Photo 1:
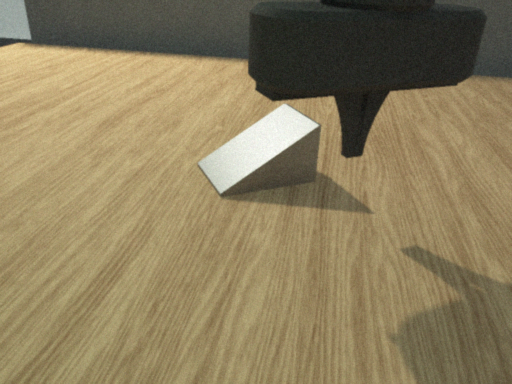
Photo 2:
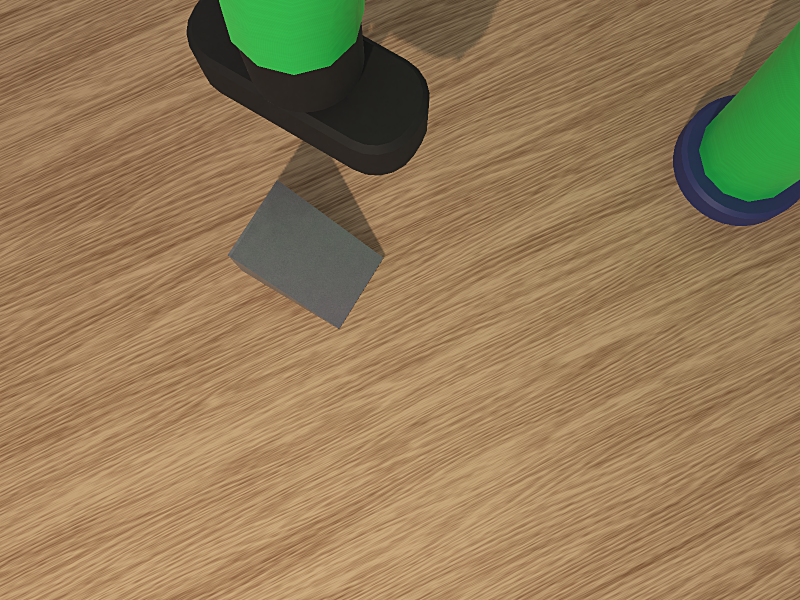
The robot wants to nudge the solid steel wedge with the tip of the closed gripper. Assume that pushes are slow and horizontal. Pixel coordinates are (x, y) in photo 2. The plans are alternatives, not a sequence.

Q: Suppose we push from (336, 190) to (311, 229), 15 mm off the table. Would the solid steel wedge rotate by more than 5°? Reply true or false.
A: false

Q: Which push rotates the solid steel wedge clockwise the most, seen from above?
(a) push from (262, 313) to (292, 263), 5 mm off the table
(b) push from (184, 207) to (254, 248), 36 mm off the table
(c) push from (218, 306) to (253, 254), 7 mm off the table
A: (c)

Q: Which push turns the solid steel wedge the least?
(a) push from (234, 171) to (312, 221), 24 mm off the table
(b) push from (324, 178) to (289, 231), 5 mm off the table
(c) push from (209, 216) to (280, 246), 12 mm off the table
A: (c)

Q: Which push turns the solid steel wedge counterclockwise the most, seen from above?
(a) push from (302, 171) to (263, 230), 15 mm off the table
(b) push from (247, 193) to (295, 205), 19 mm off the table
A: (a)

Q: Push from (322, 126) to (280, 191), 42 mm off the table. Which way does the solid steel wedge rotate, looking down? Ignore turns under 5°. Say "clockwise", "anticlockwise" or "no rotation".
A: anticlockwise
